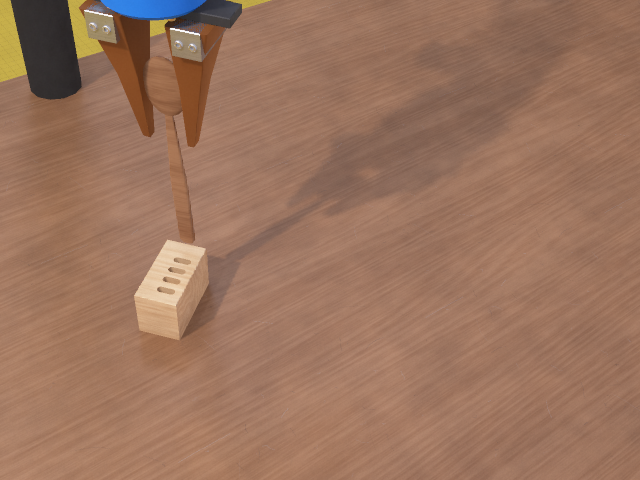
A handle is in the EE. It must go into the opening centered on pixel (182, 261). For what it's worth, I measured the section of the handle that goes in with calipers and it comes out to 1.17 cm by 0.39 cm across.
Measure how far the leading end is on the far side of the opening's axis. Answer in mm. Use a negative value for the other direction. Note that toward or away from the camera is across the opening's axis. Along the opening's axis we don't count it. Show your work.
Leading end at x=188, y=241, opening at x=182, y=261
Gap along the axis ≈ 6.8 mm
Pushed straight in, it lands at x=188, y=248
Its miss has a component of 11.8 px further from the camera
Scale that way ≈ 1.0 px/mm
Offset = 11.8 / 1.0 = 11.8 mm
Final answer: 11.8

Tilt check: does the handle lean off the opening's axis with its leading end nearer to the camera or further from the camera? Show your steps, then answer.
Leading end at x=188, y=241
50 mm back along its center line: x=180, y=189
If it were straight, that would be at x=183, y=187
The difference has a component of 1.8 px nearer to the camera
At about 0.98 px/mm, that's 1.8 / 0.98 = 1.8 mm
Its top leans asin(1.8 / 50) = 2° that way, so its leading end points further from the camera
Final answer: Further

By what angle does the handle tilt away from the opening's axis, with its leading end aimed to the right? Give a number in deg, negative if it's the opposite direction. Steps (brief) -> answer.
Leading end at x=188, y=241
50 mm back along its center line: x=180, y=189
If it were straight, that would be at x=183, y=187
The difference has a component of 3.4 px to the left
At about 1.53 px/mm, that's 3.4 / 1.53 = 2.2 mm
Its top leans asin(2.2 / 50) = 3° that way, so its leading end points to the right
Final answer: 3
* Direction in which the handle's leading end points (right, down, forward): [-0.02, 0.69, 0.73]
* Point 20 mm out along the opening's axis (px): x=180, y=240
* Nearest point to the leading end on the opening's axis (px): x=181, y=254
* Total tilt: 3°
